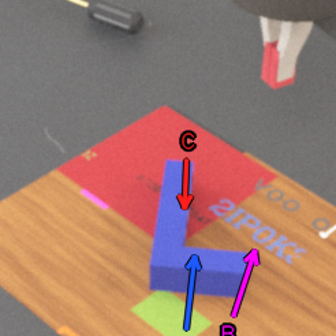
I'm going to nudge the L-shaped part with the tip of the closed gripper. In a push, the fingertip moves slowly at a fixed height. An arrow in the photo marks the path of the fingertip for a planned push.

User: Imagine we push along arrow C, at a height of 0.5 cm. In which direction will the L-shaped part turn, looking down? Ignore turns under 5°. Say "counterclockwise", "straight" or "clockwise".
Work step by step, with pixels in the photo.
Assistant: The push goes from (186, 160) to (184, 207).
In the photo, it goes mostly down.
The center of mass is at (183, 237). Projected to the push's height, it's at (183, 243).
The push's line passes through the center of mass.
Pushing down, through the center of mass, slides it with almost no turn.
Answer: straight
